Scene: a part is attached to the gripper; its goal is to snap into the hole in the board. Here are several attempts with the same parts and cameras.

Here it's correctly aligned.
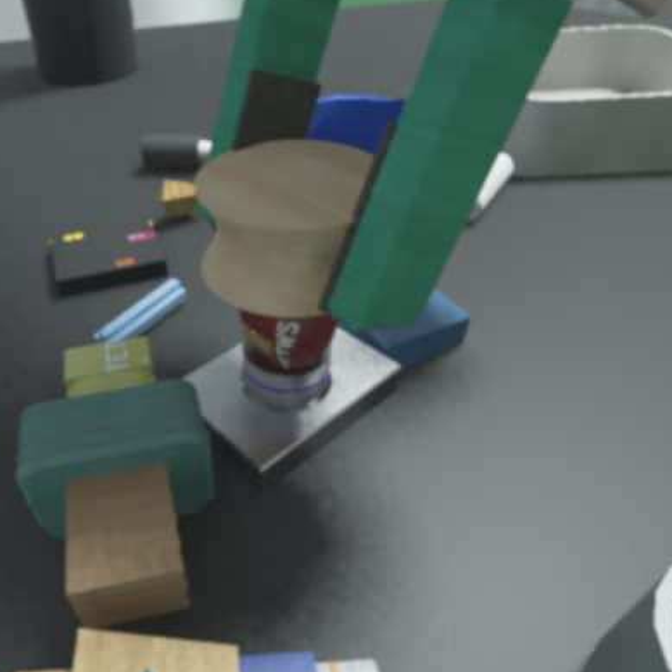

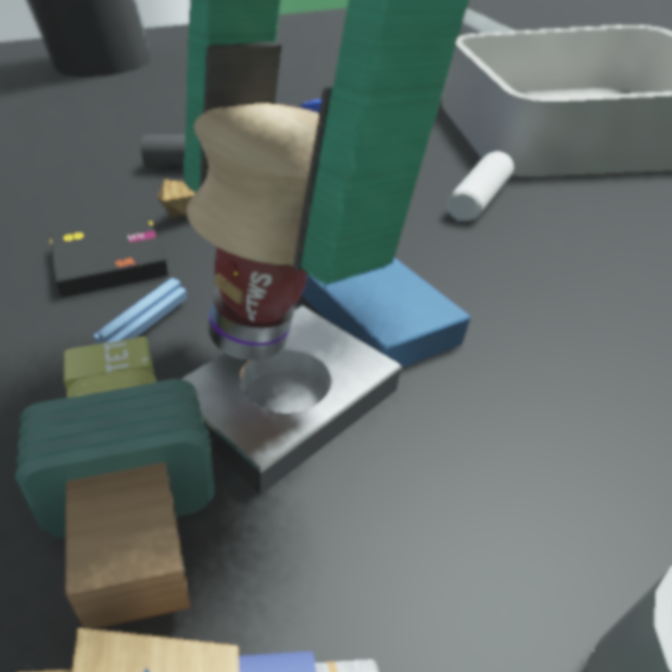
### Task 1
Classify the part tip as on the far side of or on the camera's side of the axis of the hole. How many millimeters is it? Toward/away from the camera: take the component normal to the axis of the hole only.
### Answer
15 mm to the far side
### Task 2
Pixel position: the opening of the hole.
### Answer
(285, 378)
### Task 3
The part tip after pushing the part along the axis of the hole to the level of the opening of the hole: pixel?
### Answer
(247, 345)
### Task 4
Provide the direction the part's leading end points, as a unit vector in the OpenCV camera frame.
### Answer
[-0.12, 0.73, 0.67]

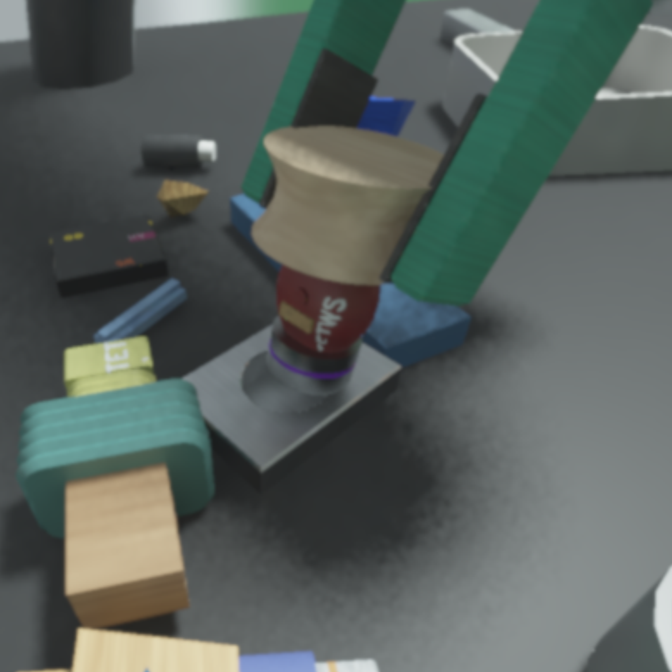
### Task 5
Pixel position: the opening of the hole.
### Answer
(285, 378)
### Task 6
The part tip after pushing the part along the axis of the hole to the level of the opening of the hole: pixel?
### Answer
(307, 377)
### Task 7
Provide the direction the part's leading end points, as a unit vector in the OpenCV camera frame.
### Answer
[-0.10, 0.80, 0.60]

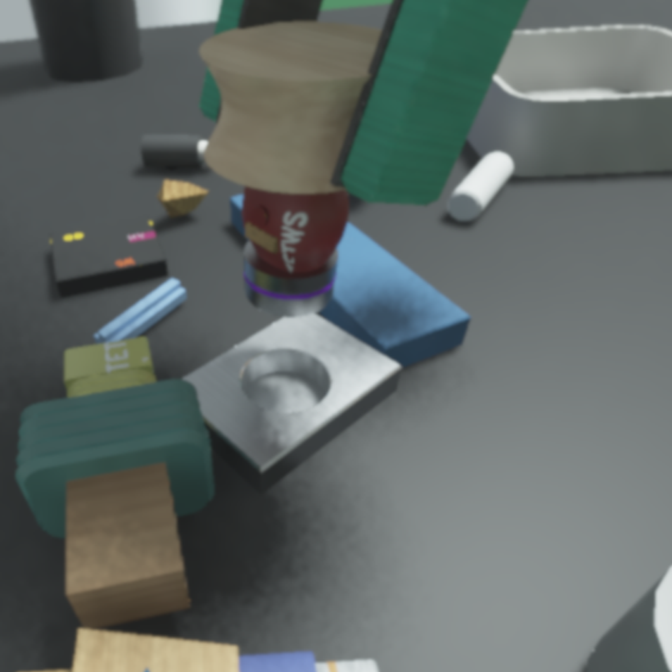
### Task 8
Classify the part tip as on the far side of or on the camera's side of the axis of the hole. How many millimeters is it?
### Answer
10 mm to the far side
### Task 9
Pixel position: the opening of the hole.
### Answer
(285, 378)
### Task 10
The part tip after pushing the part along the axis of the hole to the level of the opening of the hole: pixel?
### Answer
(286, 355)
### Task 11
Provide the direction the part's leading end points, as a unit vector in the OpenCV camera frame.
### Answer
[0.03, 0.73, 0.68]

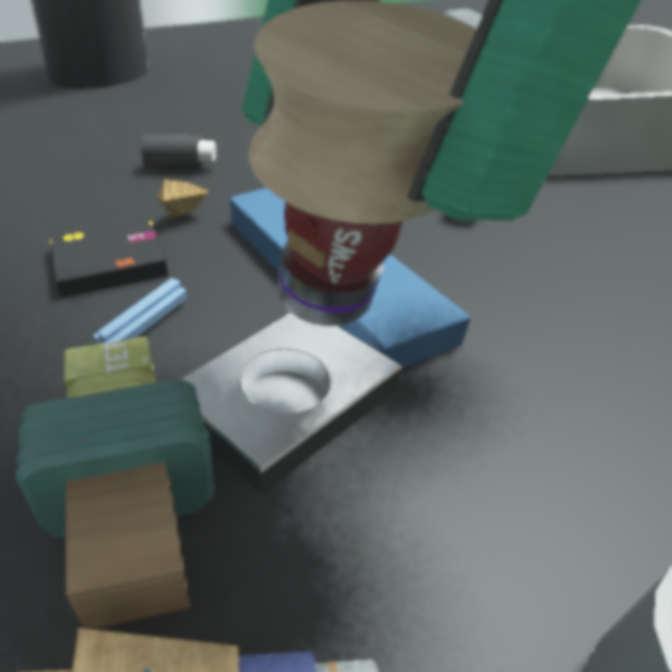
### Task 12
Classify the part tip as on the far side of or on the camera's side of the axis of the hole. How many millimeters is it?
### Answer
4 mm to the far side
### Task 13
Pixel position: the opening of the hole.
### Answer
(285, 378)
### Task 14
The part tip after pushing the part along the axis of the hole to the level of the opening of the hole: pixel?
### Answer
(317, 371)
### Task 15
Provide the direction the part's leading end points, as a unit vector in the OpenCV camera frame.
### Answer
[-0.01, 0.62, 0.79]

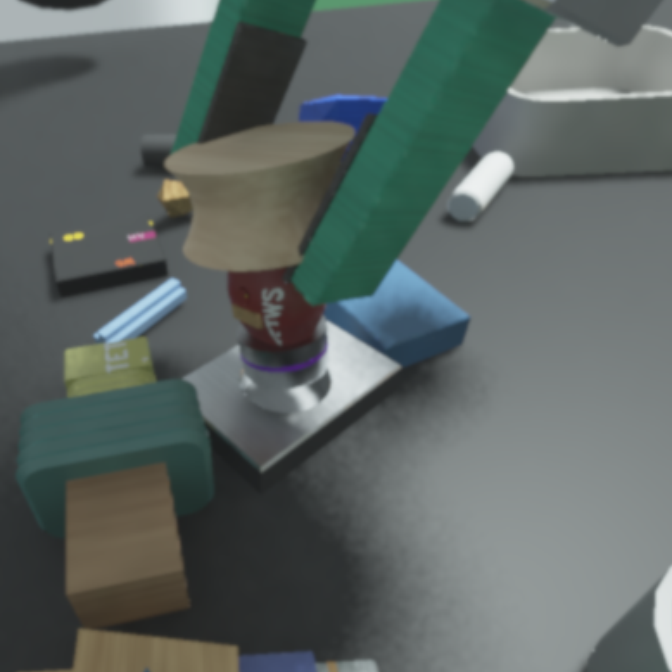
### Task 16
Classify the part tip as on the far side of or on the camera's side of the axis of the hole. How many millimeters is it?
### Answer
0 mm
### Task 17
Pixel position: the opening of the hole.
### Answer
(285, 378)
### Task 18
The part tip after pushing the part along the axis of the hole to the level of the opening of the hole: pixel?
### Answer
(285, 379)
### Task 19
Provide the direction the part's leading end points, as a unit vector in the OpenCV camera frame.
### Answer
[0.17, 0.83, 0.53]

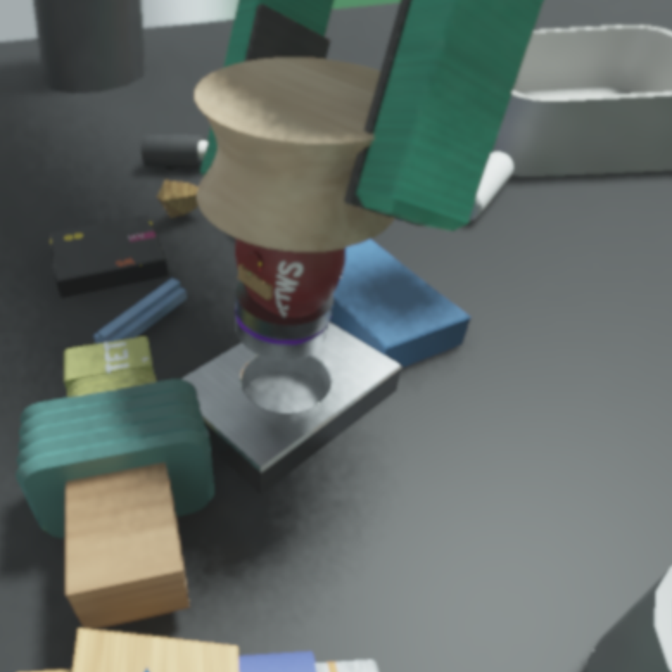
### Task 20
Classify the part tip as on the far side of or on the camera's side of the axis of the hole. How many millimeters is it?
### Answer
1 mm to the camera's side
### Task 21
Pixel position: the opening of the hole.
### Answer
(285, 378)
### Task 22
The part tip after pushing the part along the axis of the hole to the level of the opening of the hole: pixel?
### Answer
(279, 380)
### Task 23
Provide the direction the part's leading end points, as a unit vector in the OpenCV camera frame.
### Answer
[-0.01, 0.71, 0.71]

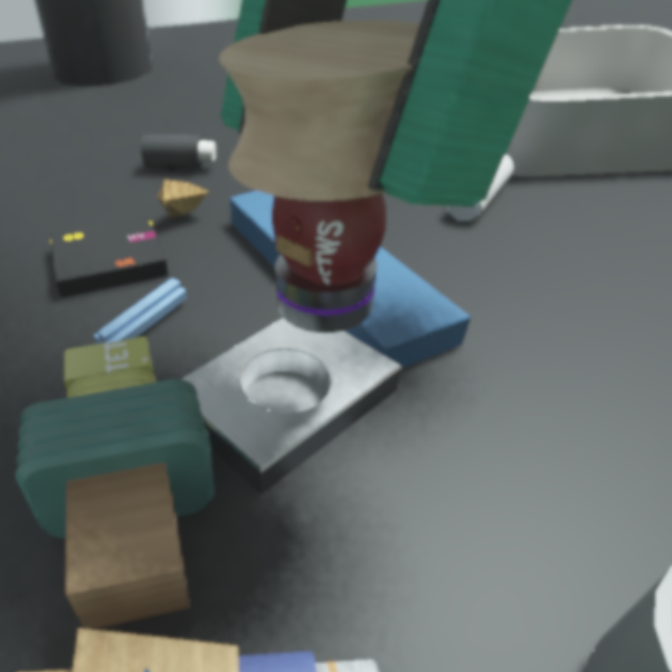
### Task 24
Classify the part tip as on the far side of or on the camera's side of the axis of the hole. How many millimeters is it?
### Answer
2 mm to the far side
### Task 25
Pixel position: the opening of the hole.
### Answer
(285, 378)
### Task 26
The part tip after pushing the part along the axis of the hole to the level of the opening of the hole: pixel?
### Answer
(318, 376)
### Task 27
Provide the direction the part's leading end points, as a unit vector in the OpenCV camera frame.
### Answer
[0.10, 0.75, 0.65]
